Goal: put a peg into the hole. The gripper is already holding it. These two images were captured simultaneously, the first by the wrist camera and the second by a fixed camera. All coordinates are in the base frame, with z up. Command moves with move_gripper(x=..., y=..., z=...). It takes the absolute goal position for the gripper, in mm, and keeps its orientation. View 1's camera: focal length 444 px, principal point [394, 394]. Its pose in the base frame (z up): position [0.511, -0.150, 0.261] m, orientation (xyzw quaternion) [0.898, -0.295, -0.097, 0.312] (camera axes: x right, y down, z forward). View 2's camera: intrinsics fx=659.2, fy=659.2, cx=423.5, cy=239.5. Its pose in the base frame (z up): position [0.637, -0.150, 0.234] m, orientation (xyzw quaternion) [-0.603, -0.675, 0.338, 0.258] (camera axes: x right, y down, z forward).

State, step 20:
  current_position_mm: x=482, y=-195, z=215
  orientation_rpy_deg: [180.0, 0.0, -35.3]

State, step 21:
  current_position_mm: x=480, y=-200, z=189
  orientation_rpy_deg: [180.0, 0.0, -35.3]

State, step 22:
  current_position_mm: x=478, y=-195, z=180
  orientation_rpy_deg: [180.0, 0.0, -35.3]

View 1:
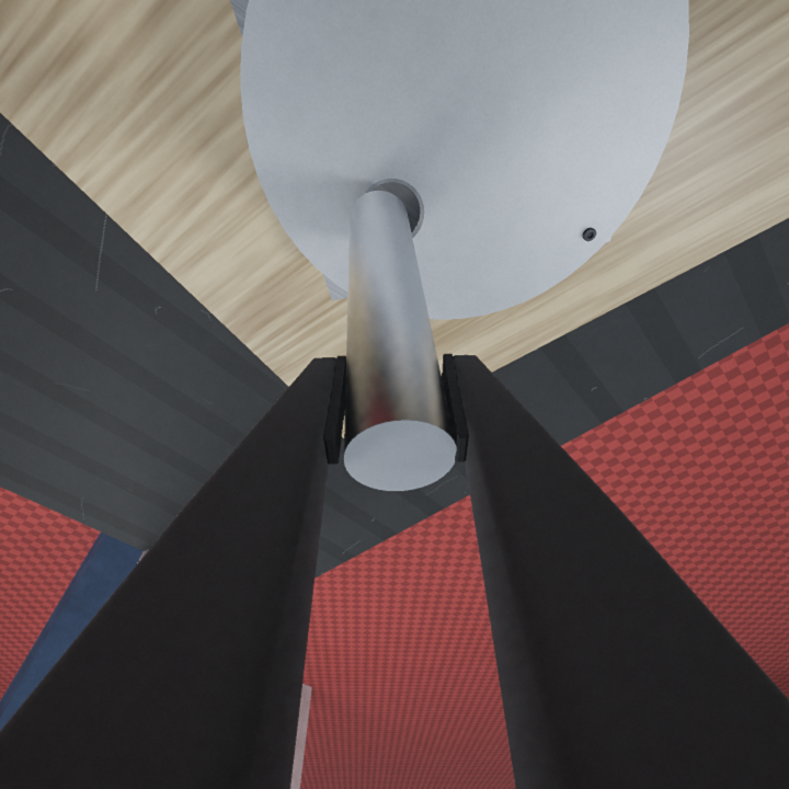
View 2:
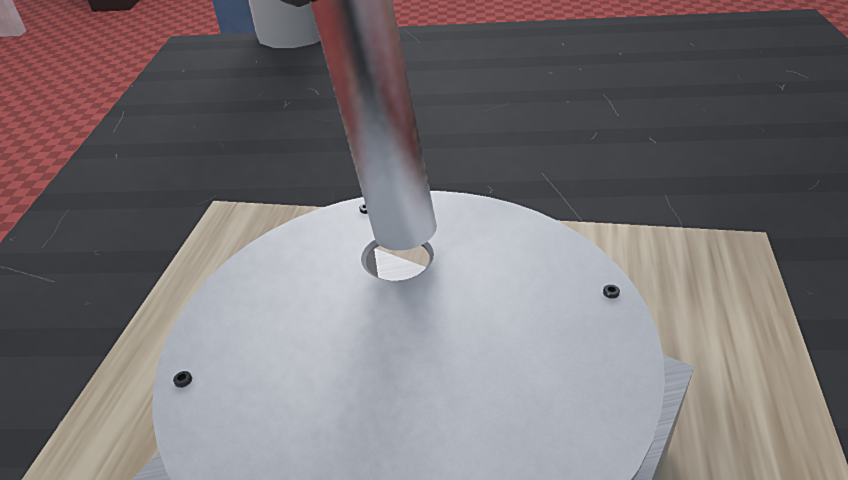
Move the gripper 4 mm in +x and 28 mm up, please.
move_gripper(x=482, y=-195, z=208)
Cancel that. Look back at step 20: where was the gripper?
x=482, y=-195, z=215
